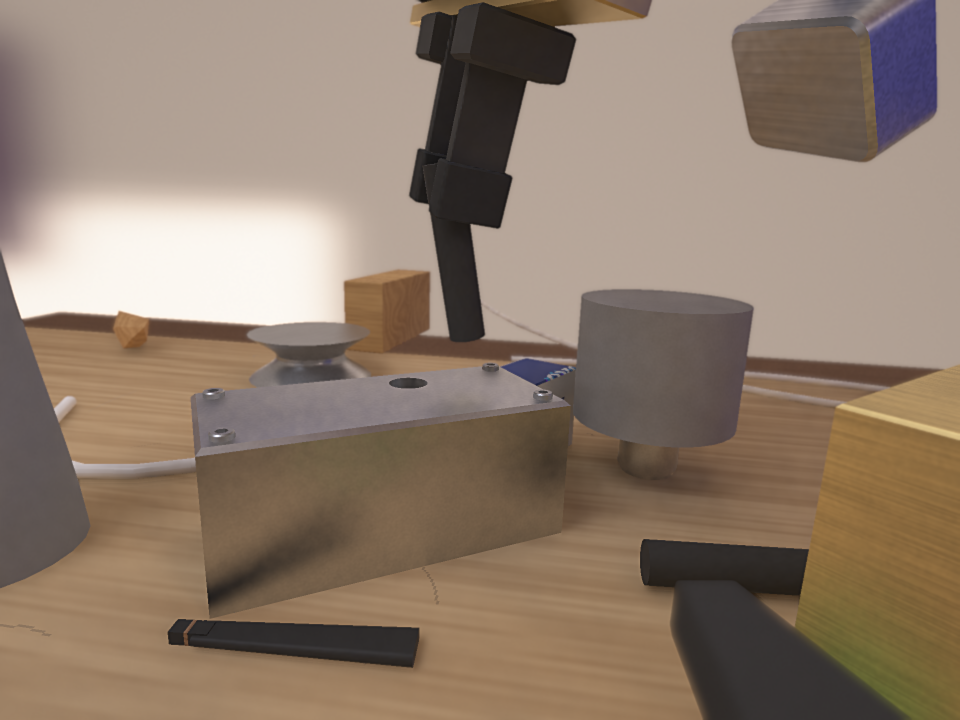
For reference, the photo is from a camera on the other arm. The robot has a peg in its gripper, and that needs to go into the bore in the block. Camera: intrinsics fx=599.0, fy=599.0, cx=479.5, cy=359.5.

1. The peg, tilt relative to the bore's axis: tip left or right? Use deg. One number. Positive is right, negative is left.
+10
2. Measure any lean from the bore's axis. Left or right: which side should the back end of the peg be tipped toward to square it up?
Right
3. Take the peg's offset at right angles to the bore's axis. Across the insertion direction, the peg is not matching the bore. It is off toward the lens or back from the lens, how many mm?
Back from the lens, 9.5 mm.
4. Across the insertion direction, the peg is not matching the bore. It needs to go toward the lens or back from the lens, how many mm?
Toward the lens, 9.5 mm.
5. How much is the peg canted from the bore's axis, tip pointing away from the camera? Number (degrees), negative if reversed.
+5
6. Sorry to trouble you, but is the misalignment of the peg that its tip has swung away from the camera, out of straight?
Yes
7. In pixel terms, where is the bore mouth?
(408, 383)
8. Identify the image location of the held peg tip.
(467, 336)
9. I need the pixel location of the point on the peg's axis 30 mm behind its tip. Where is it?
(453, 236)
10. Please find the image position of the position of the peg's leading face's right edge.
(485, 334)
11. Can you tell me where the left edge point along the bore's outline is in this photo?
(388, 382)
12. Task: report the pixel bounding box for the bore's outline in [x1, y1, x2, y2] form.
[388, 377, 427, 388]
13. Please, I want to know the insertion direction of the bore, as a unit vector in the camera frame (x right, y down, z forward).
[-0.03, 0.97, 0.24]
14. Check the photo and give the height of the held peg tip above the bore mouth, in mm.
12.0 mm
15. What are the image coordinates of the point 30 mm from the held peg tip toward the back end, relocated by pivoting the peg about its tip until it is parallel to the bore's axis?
(470, 234)
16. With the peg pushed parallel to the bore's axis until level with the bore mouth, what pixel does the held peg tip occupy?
(466, 374)
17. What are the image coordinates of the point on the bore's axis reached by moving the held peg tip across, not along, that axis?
(408, 342)
